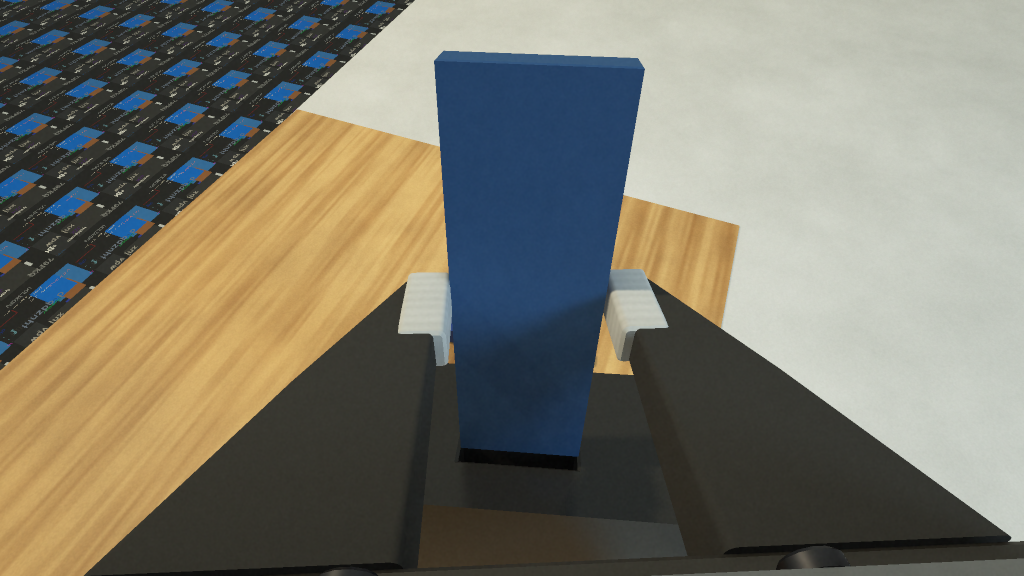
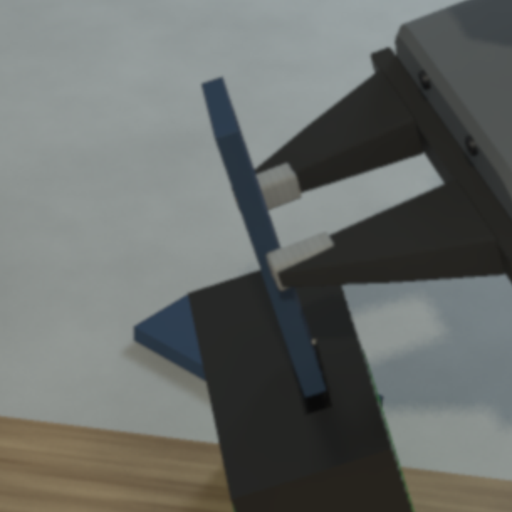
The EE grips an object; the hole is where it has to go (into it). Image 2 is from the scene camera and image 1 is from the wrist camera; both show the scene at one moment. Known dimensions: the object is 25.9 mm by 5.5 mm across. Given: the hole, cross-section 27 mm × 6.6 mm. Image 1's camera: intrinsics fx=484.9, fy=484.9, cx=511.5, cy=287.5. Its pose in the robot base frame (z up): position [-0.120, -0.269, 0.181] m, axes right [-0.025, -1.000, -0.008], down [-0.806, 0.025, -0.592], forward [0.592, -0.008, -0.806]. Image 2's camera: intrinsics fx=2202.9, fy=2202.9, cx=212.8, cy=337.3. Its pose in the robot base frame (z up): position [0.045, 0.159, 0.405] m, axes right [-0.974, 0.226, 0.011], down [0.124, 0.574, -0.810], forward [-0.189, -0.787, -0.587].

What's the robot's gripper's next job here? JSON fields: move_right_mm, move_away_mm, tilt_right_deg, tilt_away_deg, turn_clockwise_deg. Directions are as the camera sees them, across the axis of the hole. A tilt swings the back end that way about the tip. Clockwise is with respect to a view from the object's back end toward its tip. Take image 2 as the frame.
{"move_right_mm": -0.4, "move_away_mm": -0.3, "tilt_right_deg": 0, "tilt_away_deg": 0, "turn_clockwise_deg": 0}

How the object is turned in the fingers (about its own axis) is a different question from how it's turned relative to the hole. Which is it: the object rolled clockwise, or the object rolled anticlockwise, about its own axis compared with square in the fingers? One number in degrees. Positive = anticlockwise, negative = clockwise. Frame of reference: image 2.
-7.0
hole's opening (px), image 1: (518, 451)
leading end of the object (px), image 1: (520, 442)
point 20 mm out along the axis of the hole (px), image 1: (520, 392)
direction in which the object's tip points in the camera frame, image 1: [-0.02, 0.80, 0.59]
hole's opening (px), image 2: (310, 376)
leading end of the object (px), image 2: (307, 363)
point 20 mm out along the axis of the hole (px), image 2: (289, 316)
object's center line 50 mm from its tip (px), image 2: (253, 207)
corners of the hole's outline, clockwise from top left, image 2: (289, 349), (313, 341), (331, 404), (306, 412)
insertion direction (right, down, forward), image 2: [0.28, 0.75, 0.59]
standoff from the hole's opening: 4 mm
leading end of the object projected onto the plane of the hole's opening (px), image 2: (311, 375)
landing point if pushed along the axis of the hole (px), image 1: (519, 452)

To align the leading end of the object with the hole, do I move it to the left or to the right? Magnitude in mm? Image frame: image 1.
0 mm
